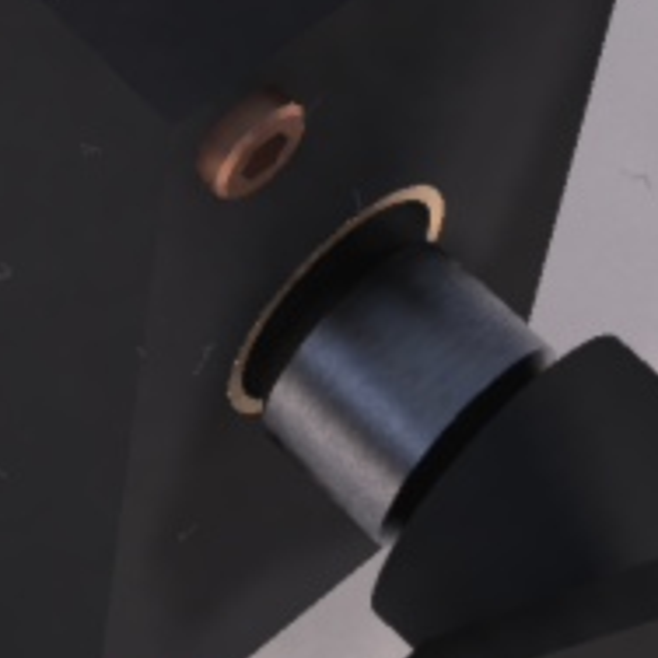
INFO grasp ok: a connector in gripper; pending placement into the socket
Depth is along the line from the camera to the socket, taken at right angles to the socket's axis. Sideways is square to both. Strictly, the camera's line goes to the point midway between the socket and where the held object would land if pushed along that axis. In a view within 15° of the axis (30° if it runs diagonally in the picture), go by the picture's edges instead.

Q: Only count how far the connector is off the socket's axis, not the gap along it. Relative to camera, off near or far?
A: Near

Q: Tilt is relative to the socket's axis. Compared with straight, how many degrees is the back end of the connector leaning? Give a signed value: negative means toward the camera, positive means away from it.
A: +3°

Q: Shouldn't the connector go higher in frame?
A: Yes

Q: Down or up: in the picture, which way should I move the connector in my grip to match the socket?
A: up

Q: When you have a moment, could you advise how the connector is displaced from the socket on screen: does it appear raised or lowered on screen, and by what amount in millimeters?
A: Lowered, 1.1 mm
